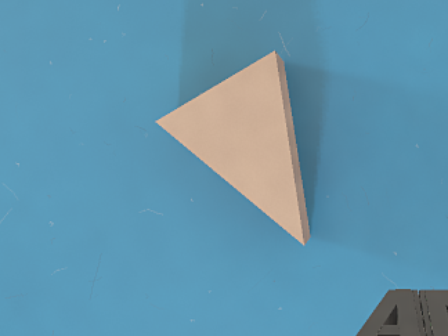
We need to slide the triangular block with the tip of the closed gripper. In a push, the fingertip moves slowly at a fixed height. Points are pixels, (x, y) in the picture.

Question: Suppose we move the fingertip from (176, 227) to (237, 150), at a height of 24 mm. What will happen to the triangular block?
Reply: It slides along with almost no turn.
